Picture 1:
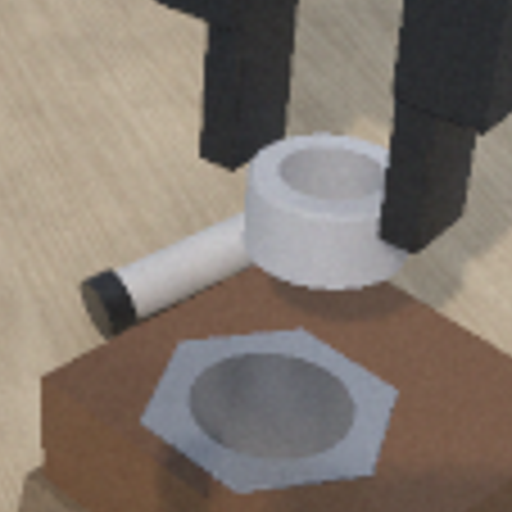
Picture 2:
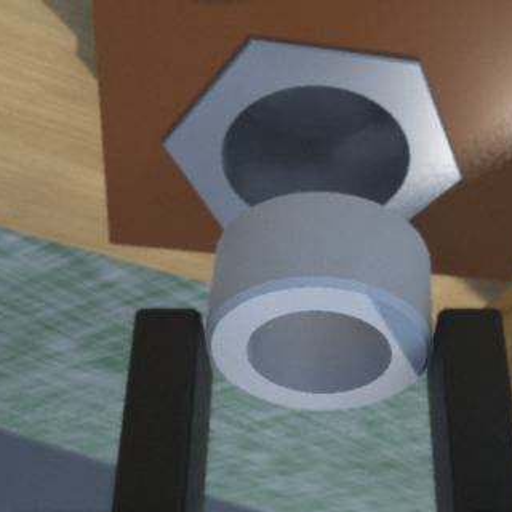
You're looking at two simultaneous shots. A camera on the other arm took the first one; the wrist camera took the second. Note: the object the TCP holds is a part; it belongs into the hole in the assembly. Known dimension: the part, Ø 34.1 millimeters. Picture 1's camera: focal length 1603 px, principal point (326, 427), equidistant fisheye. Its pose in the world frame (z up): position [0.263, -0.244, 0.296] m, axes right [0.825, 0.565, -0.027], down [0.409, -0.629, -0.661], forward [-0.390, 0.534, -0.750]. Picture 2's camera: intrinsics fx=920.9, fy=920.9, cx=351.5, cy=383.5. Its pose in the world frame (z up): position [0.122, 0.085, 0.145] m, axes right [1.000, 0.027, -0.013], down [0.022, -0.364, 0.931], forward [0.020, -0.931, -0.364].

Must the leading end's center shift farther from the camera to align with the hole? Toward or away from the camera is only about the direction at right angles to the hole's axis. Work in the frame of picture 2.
yes

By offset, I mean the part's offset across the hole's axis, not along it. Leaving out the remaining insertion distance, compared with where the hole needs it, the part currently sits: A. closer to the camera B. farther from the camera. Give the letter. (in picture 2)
A

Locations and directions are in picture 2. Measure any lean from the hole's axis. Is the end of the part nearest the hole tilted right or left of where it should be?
right

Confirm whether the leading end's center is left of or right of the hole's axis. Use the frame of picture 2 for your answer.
right

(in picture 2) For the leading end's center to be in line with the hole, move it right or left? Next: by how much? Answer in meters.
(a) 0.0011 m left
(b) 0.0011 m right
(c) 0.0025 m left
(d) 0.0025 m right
a
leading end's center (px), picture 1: (326, 242)
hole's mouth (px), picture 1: (271, 404)
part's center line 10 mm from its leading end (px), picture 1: (329, 201)
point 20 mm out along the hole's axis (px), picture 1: (280, 329)
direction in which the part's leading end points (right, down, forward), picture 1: [-0.08, 0.78, 0.63]
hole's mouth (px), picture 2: (316, 162)
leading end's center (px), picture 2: (322, 268)
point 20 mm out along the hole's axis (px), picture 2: (316, 241)
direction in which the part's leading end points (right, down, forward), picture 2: [0.02, -0.84, 0.54]
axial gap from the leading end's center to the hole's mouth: 0.0364 m
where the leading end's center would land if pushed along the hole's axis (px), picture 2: (321, 112)
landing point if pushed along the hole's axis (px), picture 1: (307, 380)

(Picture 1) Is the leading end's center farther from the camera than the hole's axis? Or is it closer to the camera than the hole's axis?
farther
